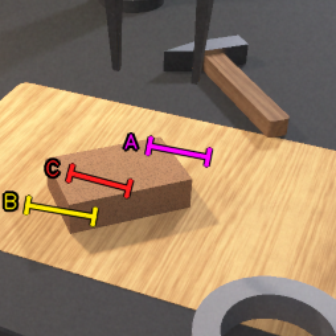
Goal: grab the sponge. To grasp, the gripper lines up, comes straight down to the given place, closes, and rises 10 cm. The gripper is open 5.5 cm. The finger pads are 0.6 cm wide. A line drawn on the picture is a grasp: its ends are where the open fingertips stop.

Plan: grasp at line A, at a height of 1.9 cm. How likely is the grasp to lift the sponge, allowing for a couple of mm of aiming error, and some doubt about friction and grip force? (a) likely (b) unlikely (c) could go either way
b
